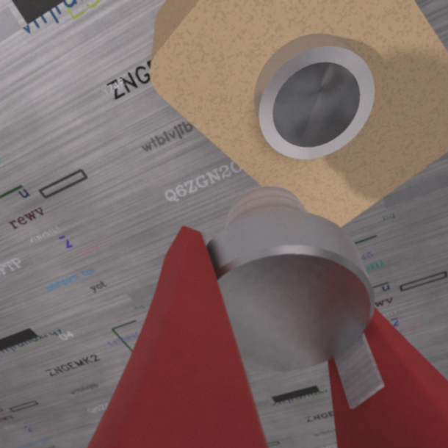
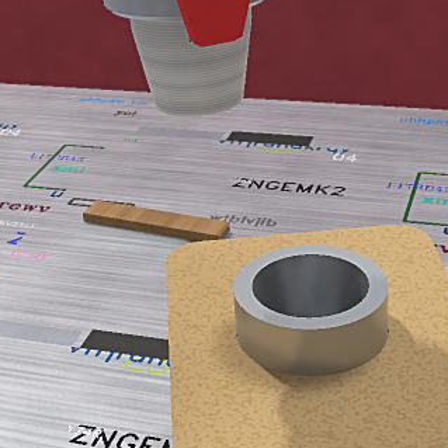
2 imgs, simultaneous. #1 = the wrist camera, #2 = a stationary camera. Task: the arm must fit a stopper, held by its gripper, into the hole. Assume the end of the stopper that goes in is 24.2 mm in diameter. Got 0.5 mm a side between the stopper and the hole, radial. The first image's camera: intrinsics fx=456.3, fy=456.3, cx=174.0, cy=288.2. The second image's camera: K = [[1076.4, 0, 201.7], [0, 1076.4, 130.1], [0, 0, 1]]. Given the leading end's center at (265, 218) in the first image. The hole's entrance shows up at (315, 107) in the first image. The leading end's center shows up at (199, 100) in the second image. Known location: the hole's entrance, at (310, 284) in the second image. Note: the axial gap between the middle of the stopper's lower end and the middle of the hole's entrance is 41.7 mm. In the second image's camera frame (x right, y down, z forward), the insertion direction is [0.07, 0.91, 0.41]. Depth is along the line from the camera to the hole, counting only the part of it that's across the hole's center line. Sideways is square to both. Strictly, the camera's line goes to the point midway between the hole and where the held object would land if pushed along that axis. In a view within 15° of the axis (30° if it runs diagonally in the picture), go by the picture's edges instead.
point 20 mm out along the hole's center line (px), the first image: (332, 138)
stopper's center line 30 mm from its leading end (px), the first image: (279, 304)
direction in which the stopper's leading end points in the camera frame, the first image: [0.05, -0.68, 0.74]
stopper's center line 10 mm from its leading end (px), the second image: (194, 54)
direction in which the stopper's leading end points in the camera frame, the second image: [0.09, 0.93, 0.36]
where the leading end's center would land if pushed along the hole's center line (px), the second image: (212, 273)
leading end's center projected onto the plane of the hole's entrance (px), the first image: (245, 140)
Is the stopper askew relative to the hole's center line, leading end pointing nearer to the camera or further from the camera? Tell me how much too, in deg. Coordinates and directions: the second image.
nearer, 3.2°
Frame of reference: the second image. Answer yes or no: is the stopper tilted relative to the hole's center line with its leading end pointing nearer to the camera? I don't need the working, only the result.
yes
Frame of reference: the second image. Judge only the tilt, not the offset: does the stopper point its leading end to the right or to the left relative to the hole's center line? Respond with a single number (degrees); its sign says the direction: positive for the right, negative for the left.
1.2
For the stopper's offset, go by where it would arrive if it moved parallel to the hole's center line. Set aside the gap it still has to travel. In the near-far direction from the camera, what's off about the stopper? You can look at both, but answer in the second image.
It's too far from the camera.
